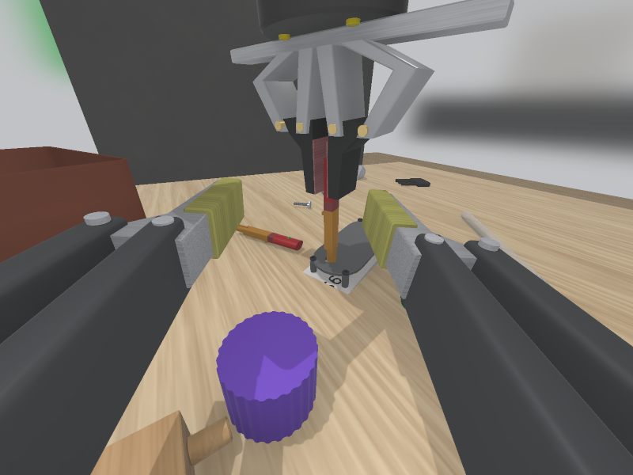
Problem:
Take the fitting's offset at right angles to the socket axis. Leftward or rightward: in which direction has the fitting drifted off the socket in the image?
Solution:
Rightward
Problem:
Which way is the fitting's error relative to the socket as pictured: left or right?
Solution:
Right
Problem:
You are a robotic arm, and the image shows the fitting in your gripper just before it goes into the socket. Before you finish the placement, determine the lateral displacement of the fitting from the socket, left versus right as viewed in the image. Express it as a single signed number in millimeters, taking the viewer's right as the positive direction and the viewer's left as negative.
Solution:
+1.5 mm
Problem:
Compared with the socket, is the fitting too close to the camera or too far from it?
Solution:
Too close
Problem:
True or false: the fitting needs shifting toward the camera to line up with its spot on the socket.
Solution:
False
